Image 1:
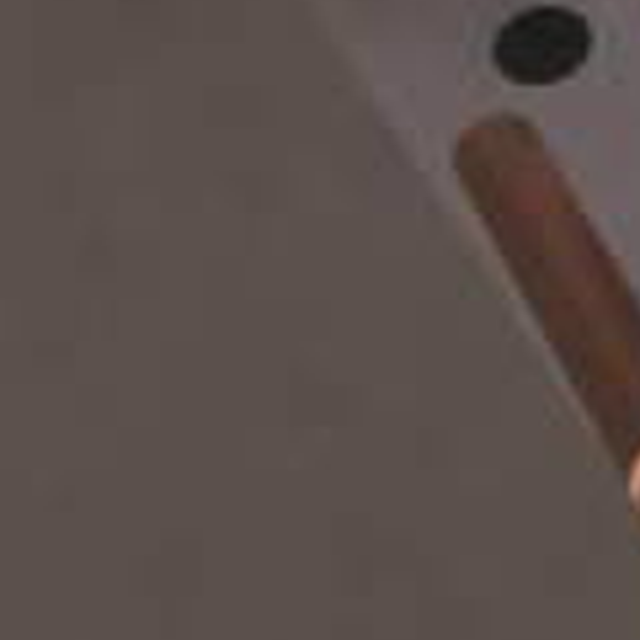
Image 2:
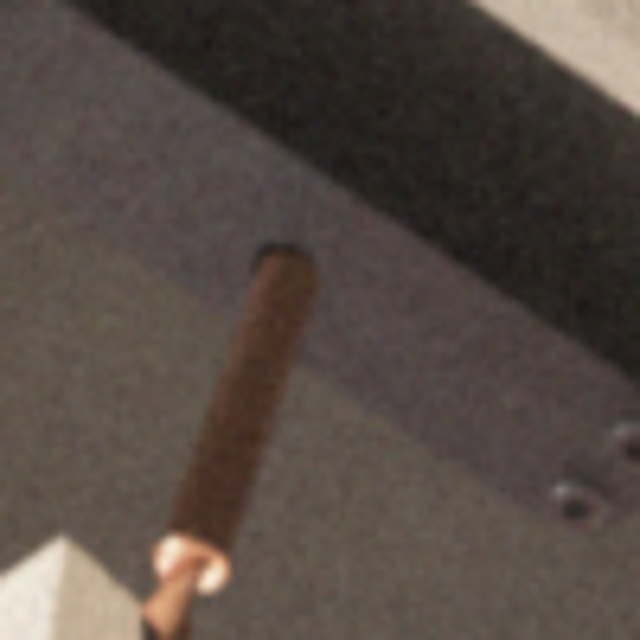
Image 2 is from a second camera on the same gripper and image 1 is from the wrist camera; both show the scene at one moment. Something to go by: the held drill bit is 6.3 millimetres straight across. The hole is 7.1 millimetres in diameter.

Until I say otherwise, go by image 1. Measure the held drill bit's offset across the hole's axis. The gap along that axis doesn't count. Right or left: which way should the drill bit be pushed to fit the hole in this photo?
It should be pushed to the right.
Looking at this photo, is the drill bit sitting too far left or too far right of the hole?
It's sitting too far left.
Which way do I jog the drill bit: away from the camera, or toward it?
toward
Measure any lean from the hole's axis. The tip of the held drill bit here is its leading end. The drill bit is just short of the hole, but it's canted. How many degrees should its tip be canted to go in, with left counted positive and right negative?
-7°
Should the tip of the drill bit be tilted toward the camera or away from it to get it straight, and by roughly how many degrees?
Toward the camera, 7°
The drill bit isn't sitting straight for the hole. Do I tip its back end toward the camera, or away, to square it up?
Away
